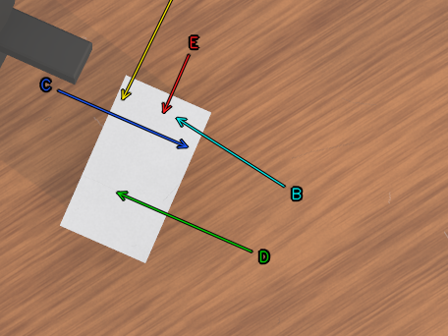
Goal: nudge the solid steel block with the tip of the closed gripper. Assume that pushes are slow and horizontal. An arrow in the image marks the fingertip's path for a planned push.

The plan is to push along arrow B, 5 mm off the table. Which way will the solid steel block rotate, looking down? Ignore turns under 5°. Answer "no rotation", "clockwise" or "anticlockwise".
anticlockwise
